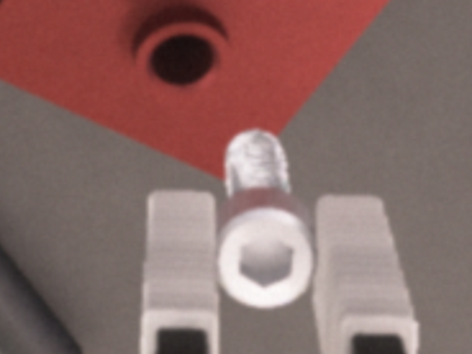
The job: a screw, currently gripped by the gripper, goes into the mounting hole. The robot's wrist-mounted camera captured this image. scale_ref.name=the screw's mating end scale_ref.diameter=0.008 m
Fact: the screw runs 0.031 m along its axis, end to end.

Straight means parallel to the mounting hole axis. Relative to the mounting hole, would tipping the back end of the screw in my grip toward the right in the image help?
Yes
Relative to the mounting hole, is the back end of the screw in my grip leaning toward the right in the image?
No
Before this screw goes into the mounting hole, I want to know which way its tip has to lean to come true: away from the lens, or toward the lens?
Toward the lens
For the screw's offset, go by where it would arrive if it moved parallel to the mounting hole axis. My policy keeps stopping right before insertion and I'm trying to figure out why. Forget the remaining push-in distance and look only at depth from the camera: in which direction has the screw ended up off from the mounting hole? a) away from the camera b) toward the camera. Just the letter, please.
a
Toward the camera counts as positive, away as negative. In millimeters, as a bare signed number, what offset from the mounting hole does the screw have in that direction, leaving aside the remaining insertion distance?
-3.7
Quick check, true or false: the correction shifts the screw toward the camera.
True
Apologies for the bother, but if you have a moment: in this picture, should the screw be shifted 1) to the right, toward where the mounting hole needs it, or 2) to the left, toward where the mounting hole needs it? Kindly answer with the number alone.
2
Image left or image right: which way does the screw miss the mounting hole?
Image right
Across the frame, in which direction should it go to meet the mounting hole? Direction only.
left
